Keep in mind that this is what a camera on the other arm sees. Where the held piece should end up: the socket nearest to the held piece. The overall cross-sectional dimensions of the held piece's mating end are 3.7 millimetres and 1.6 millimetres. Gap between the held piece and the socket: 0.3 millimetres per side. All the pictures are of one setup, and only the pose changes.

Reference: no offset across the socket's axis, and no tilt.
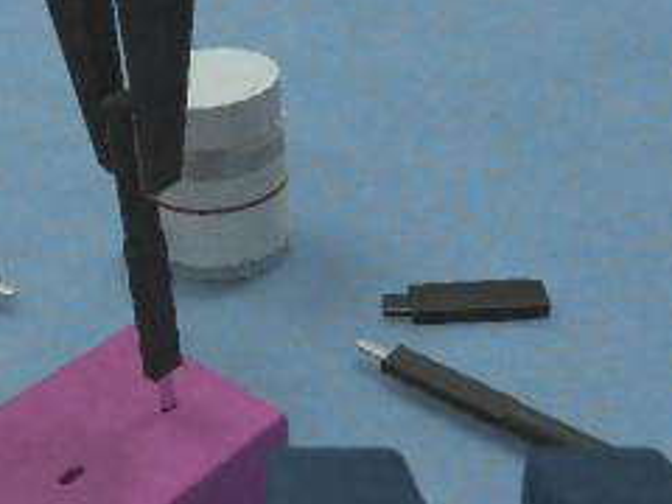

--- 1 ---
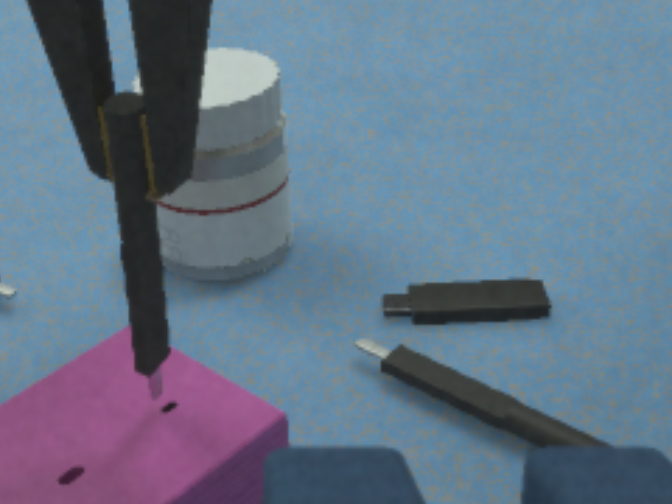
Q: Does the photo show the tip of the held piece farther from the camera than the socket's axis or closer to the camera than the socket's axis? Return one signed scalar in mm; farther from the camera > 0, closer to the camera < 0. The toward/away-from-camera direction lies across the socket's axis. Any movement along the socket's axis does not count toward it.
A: 0

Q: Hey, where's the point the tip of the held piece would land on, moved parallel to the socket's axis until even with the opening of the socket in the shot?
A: (159, 408)

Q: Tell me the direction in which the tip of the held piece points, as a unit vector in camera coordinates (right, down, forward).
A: [0.05, 0.75, 0.66]

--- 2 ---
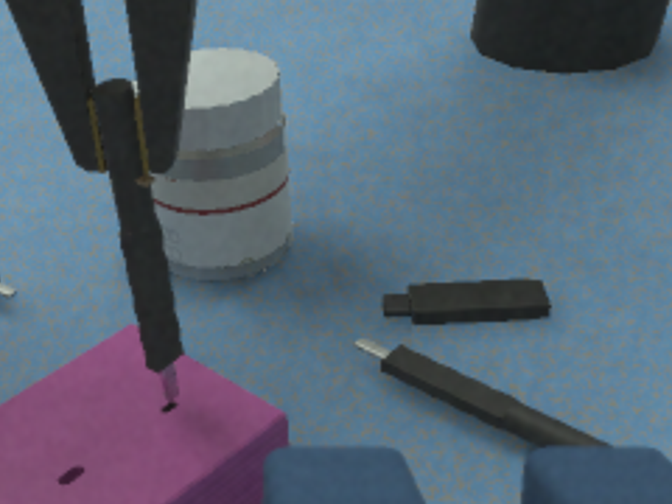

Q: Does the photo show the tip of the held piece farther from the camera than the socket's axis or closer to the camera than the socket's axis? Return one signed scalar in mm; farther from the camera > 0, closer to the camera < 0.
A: 1

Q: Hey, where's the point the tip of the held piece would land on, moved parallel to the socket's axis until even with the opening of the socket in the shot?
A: (173, 404)

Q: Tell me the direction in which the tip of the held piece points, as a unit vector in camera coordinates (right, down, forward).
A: [0.14, 0.82, 0.55]

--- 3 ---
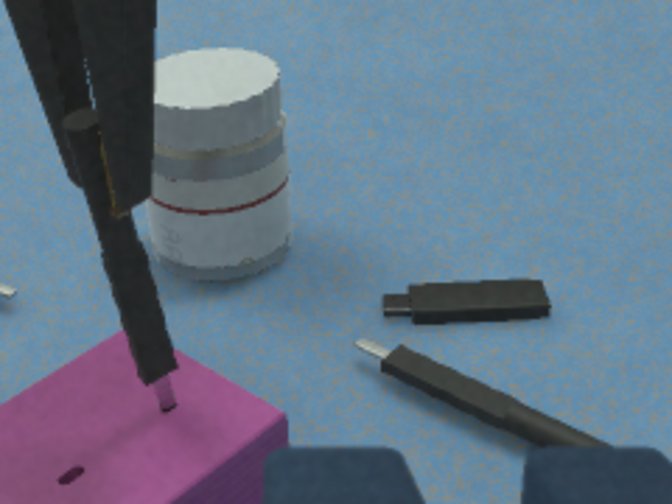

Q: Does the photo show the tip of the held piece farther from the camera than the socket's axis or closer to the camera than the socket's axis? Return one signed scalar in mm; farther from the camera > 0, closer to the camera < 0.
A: 0

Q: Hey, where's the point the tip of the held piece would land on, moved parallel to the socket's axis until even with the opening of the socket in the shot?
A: (168, 406)

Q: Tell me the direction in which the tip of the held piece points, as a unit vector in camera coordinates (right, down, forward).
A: [0.19, 0.76, 0.62]
